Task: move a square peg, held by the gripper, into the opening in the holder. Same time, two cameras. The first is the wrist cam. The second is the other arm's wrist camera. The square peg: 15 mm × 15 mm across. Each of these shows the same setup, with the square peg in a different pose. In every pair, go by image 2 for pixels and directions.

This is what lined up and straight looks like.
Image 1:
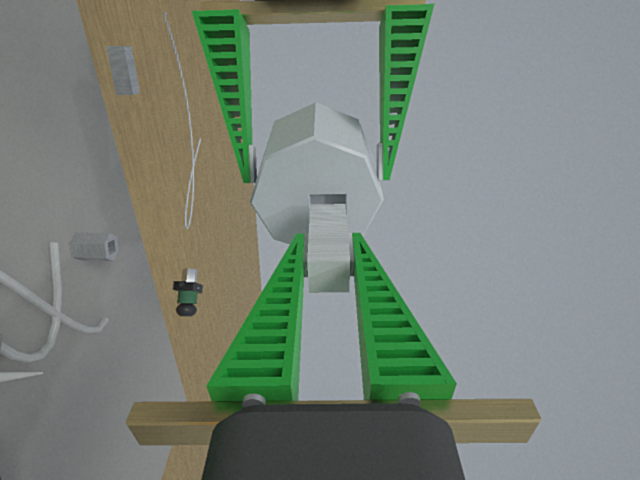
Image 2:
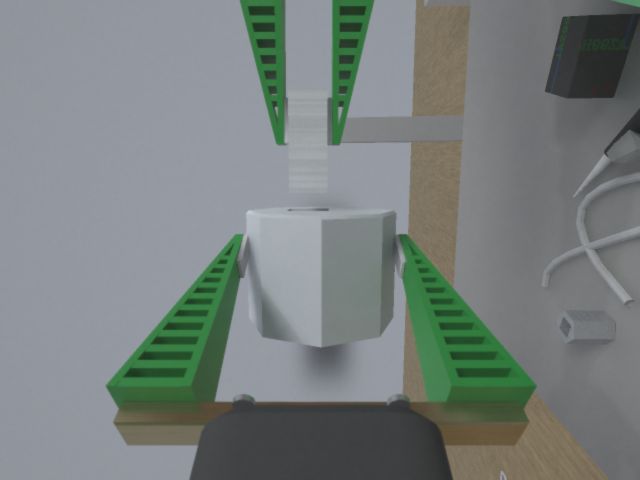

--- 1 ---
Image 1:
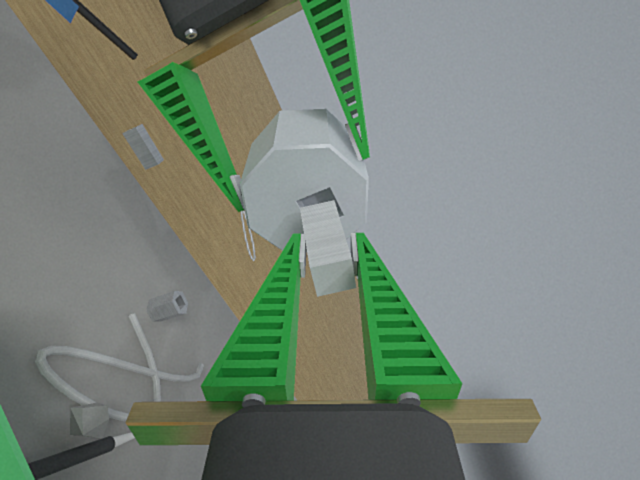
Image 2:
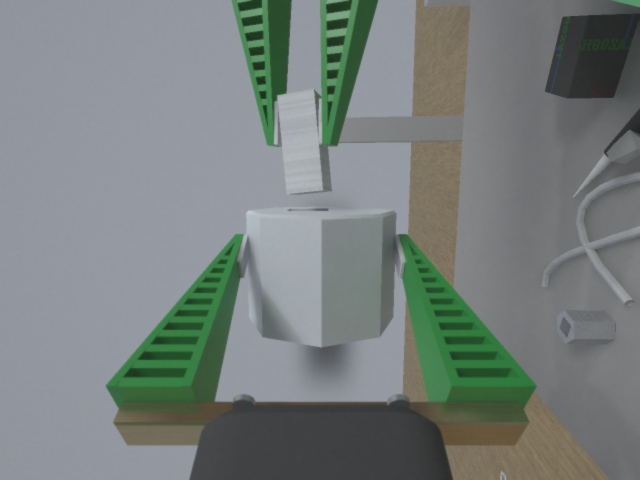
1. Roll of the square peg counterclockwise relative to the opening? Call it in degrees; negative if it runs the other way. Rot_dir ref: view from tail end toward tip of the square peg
-15
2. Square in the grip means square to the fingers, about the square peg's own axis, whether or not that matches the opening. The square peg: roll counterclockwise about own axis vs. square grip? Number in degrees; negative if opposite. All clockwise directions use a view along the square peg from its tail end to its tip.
+8
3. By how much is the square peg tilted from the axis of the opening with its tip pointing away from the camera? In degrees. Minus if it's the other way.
-4
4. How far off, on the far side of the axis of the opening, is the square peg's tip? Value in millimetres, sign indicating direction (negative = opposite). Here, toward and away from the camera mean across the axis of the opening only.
+0.3
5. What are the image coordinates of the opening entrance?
(309, 209)
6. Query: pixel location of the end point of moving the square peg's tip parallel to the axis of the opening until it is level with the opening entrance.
(310, 209)

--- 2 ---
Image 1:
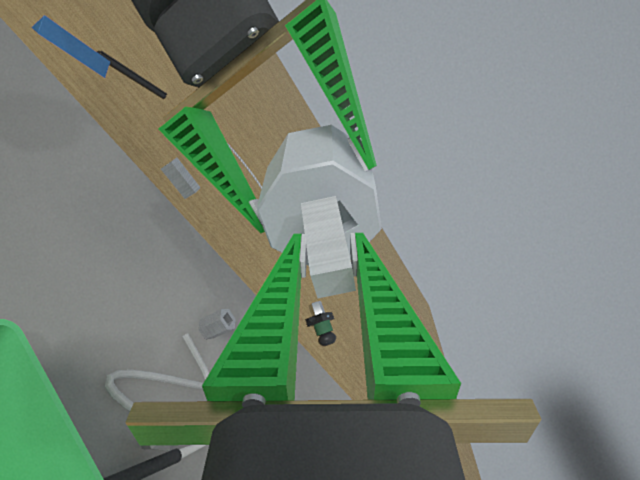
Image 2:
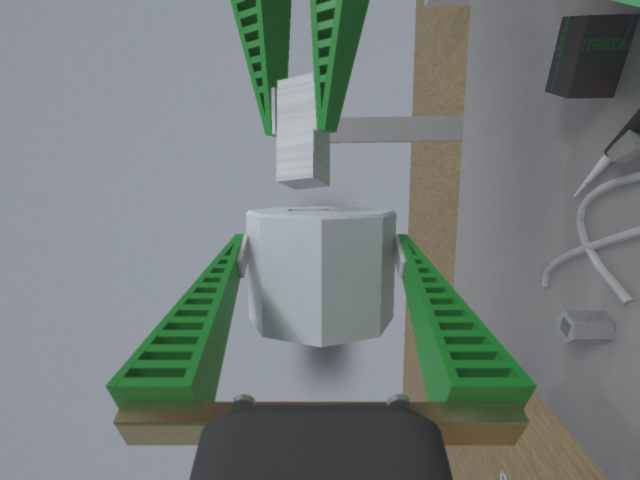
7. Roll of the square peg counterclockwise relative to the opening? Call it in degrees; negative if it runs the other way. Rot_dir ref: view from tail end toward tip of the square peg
-24
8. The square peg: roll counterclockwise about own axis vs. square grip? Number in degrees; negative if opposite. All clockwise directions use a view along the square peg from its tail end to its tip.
+8
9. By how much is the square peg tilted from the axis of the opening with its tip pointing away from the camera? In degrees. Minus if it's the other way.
-13
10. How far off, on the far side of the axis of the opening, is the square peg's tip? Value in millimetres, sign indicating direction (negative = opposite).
-13.2
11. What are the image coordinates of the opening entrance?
(309, 209)
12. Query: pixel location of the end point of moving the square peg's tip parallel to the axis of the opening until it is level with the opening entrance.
(303, 211)
